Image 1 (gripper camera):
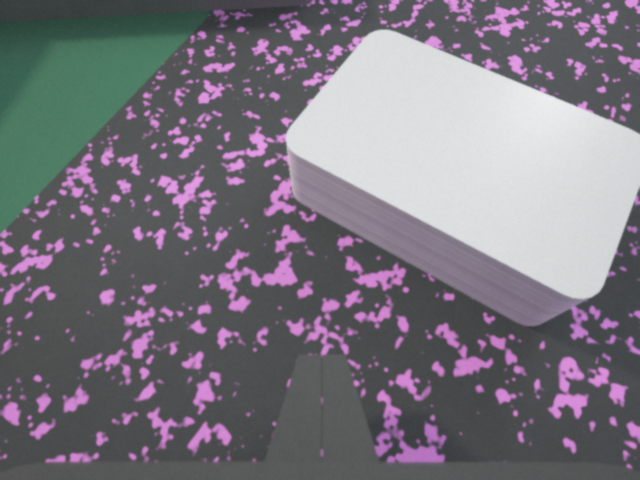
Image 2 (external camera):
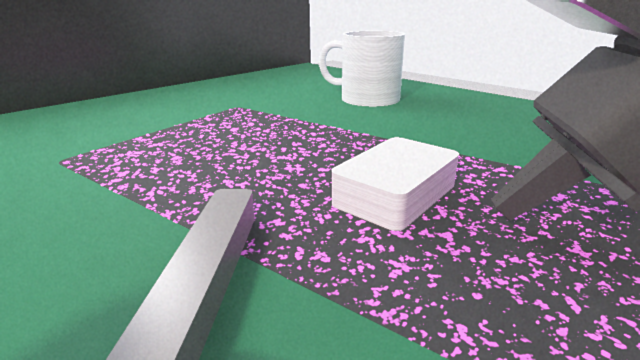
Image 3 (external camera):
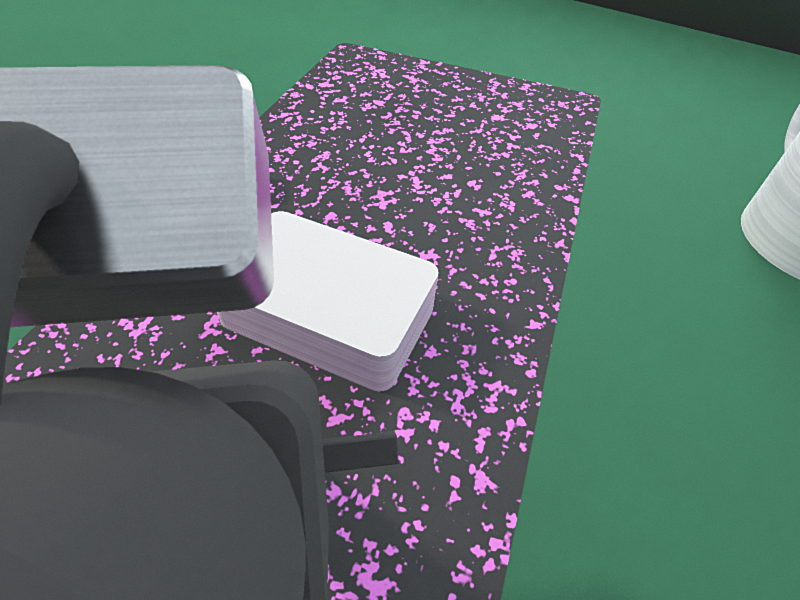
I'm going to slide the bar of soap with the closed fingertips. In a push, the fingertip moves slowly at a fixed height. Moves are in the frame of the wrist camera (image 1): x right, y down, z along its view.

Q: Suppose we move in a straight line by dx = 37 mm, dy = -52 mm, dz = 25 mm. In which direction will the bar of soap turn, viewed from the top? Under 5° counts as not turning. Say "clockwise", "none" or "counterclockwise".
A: none
